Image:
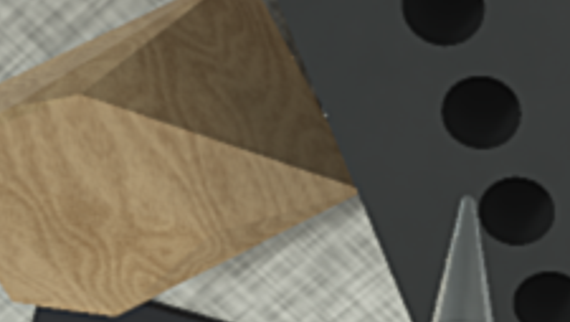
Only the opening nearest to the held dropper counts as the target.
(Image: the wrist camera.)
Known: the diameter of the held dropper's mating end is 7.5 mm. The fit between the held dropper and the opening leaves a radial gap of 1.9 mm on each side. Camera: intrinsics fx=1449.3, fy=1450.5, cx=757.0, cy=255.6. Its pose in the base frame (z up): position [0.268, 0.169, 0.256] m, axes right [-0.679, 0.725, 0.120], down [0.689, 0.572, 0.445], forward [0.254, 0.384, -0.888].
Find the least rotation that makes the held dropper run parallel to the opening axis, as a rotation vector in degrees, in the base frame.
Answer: [2, 2, 0]
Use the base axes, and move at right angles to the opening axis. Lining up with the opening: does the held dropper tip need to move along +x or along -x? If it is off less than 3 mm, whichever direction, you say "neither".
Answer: neither
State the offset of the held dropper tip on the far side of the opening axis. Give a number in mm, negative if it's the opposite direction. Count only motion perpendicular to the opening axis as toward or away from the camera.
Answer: -2.0
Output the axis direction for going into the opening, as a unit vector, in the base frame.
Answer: [0.00, 0.00, -1.00]
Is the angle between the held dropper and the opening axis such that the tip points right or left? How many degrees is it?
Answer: left, 2°
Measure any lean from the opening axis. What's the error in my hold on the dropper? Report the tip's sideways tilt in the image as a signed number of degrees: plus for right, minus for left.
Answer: -2°
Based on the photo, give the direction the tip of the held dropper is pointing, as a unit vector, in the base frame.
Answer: [0.03, -0.03, -1.00]
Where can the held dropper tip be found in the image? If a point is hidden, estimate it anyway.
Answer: (468, 202)
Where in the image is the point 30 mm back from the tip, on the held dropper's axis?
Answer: (463, 320)
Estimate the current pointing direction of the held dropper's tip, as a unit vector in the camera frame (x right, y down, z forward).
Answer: [-0.16, -0.44, 0.88]
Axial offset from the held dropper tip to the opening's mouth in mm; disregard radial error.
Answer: 35.6 mm
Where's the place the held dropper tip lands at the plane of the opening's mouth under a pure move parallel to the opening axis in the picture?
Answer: (482, 99)
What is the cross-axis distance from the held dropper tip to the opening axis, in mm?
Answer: 2.0 mm
